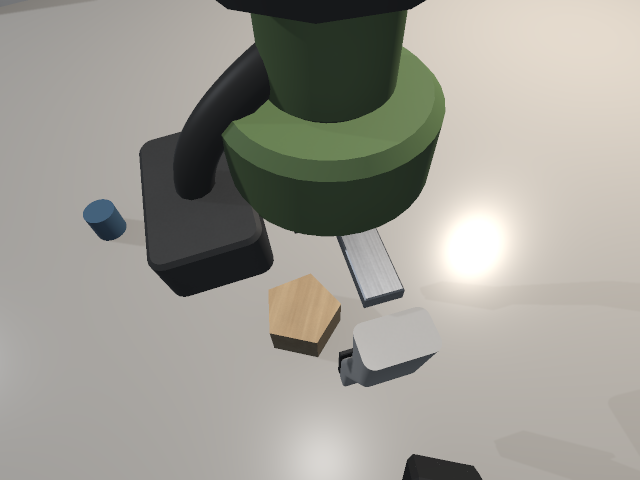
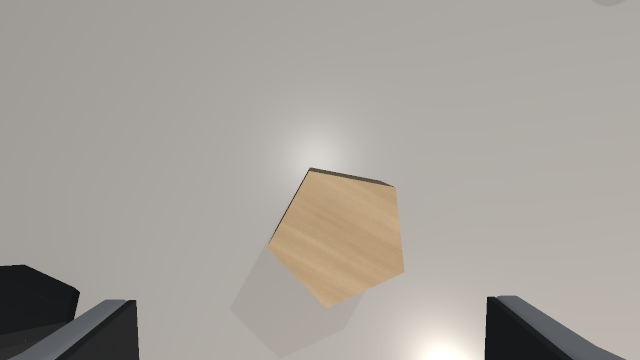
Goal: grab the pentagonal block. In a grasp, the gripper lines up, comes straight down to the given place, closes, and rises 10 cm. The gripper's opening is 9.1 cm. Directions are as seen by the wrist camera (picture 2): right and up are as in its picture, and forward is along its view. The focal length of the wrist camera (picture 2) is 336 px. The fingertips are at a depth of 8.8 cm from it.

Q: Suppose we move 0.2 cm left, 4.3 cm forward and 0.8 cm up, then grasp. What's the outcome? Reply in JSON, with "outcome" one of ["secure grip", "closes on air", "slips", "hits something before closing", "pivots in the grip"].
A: {"outcome": "secure grip"}

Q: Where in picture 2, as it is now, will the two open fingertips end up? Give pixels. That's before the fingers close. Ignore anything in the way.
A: (193, 261) and (425, 260)

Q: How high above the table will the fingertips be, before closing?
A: 1.7 cm

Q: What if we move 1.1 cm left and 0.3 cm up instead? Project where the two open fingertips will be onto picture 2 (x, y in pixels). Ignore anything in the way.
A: (98, 323) and (445, 319)

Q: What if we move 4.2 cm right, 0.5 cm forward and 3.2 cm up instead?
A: (302, 211) and (626, 209)

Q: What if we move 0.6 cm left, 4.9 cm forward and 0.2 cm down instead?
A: (189, 282) and (411, 280)

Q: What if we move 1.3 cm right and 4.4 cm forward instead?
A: (232, 282) and (463, 280)

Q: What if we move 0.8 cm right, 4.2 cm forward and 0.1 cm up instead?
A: (218, 281) and (452, 279)

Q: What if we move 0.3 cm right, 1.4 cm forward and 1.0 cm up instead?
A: (172, 279) and (470, 276)
